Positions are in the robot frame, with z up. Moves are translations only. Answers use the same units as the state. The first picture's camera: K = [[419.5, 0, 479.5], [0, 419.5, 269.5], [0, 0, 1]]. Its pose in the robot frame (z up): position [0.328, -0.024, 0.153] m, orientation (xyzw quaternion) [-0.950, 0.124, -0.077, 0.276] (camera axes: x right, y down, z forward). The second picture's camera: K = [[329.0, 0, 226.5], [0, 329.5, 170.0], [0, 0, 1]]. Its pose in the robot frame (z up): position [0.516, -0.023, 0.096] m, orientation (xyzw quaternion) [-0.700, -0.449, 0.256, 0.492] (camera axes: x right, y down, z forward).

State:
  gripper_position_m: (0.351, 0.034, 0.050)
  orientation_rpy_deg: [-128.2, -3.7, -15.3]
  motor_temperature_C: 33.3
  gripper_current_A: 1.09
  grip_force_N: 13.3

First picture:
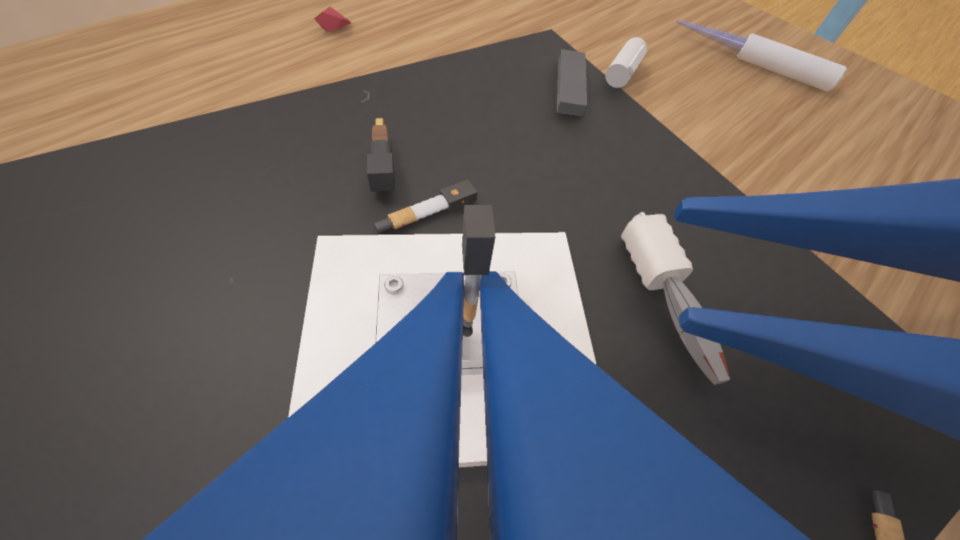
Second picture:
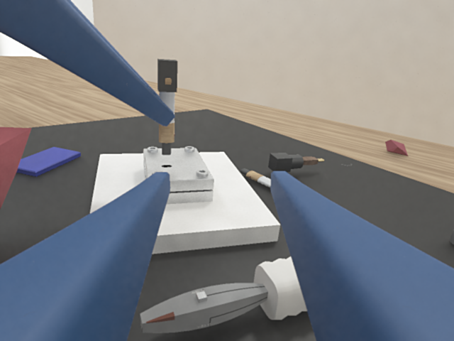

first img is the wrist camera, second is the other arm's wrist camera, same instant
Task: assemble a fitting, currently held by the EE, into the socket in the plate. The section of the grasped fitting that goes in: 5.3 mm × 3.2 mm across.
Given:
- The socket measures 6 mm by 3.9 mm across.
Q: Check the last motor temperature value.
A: 33.3 C
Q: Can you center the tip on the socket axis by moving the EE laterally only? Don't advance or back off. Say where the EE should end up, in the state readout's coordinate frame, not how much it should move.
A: (0.351, 0.034, 0.050)
